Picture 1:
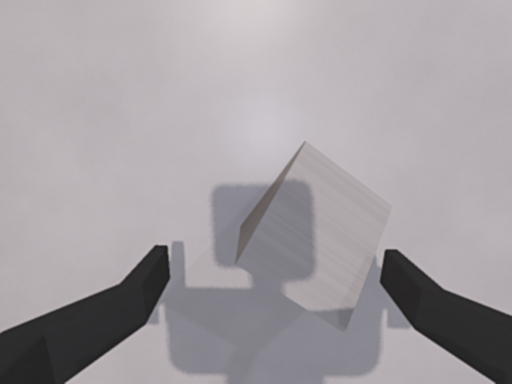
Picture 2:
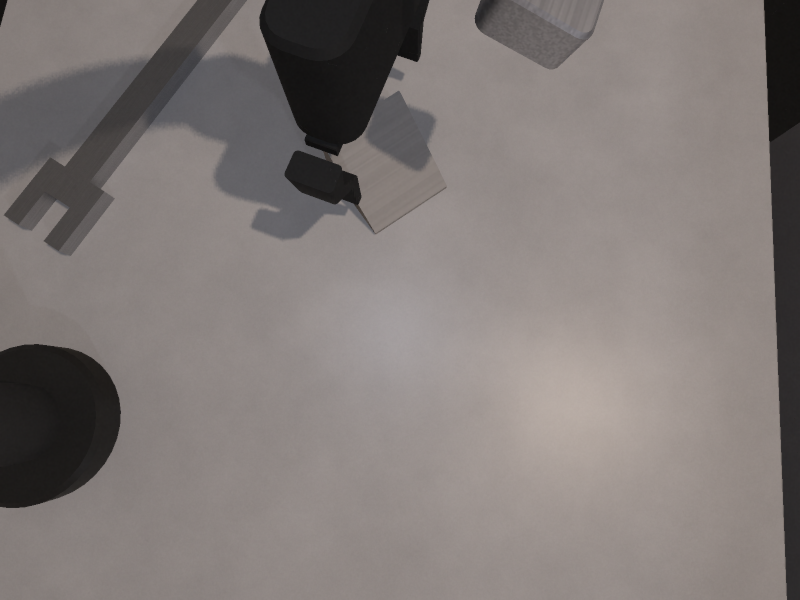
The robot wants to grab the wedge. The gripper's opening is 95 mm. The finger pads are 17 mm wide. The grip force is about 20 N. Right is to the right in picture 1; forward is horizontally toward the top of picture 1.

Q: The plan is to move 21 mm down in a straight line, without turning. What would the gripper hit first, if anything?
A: The wedge
